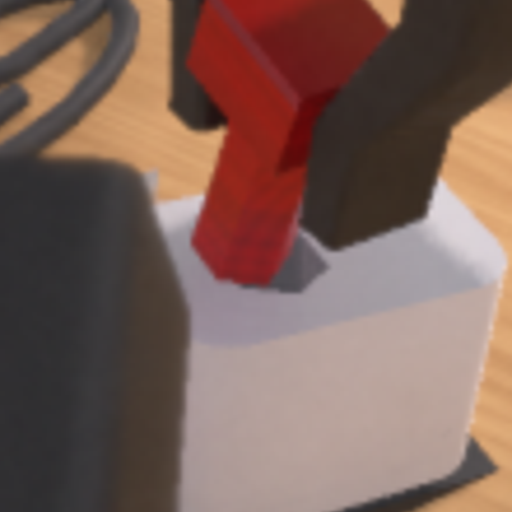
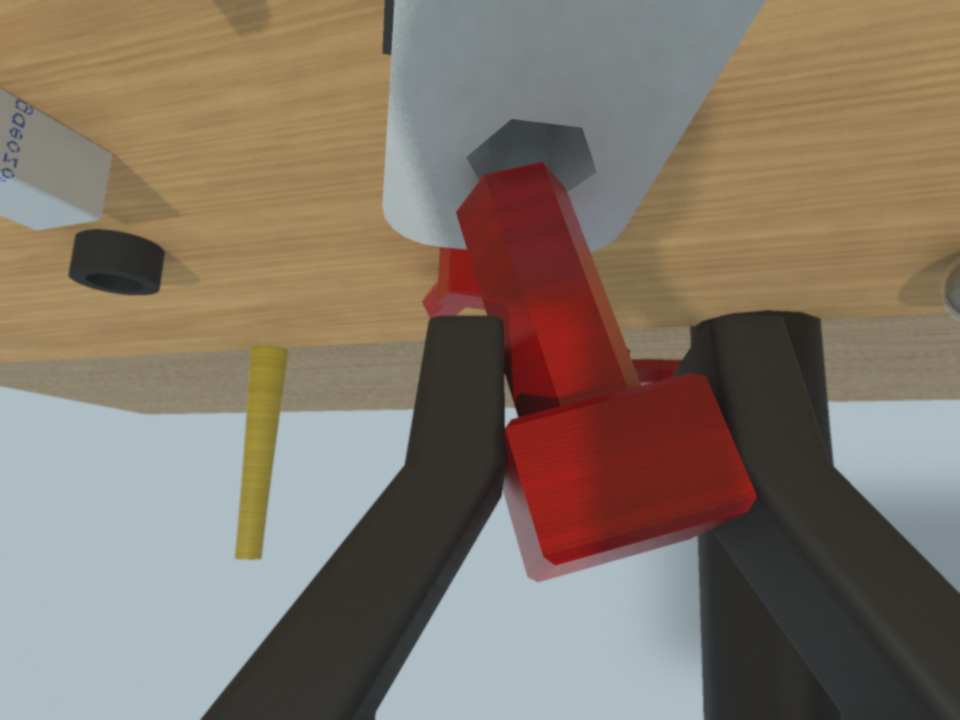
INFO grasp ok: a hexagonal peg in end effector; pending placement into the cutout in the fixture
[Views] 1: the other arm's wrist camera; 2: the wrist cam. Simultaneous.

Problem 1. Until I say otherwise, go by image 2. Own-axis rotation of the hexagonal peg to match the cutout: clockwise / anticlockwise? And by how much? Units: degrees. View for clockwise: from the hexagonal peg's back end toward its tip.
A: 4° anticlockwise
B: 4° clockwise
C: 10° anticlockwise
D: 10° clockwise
D

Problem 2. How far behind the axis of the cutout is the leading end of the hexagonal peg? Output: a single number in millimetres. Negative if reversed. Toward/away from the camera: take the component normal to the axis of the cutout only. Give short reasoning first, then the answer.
Image 2: tip at [511, 199], cutout at [532, 164]
Image 1: tip at [239, 248], cutout at [272, 260]
Let g be the gap along the axis, d the offset away from image 2's camera, and s the offset to the right in image 2
s ≈ -3.0 mm
In image 2 it looks 4.4 mm out along the axis: 0.77 g + 0.64 d + 0.01 s = 4.4
In image 1 it looks 1.1 mm out along the axis: 0.79 g - 0.43 d - 0.43 s = 1.1
Solving: g = 2.1 mm, d = 4.4 mm
So: 4.4

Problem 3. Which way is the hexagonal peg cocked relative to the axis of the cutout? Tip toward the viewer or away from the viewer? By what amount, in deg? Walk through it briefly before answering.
If it were straight, the hexagonal peg would be seen about 53° from end-on
It's seen about 56° from end-on
Its back end leans 56 - 53 = 3° away from the viewer, so its tip points toward the viewer
So: 3° toward

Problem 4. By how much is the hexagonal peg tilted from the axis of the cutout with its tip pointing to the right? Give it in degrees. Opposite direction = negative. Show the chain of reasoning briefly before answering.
Tip at [511, 199]
30 mm back along its center line: [580, 401]
If it were straight, that would be at [515, 407]
The difference has a component of 65.2 px to the right
At about 8.44 px/mm, that's 65.2 / 8.44 = 7.7 mm
Its back end leans asin(7.7 / 30) = 15° that way, so its tip points to the left
So: -15
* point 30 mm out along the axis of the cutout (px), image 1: [293, 96]
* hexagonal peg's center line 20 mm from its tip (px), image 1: [270, 163]
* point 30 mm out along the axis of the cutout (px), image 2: [540, 375]
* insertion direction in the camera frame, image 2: [0.00, -0.91, 0.41]
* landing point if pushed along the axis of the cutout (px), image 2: [510, 186]
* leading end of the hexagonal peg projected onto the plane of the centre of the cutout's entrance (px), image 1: [238, 259]

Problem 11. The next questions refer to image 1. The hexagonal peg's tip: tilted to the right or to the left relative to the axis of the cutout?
left

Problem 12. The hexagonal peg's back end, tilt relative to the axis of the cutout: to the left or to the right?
right
